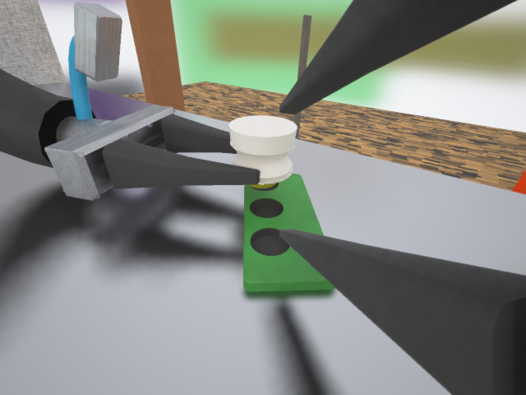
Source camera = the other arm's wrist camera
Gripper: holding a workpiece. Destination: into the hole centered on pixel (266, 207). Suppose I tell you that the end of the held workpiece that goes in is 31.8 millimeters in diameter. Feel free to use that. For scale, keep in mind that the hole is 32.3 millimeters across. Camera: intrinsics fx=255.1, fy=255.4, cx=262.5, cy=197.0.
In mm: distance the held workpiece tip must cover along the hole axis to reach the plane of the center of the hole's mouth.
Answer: 18.7 mm
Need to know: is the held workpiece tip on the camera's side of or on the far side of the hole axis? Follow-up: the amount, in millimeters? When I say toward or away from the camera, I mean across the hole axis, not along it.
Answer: 18.8 mm to the far side
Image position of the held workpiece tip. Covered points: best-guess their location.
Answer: (261, 180)
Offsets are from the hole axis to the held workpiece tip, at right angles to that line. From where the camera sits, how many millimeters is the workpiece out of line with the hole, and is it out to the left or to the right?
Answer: 5.9 mm, to the left
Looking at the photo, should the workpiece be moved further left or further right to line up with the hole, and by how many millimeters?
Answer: Further right, 5.9 mm
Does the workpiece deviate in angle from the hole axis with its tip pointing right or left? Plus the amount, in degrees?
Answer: 0°
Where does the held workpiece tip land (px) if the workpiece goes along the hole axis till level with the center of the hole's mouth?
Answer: (260, 196)
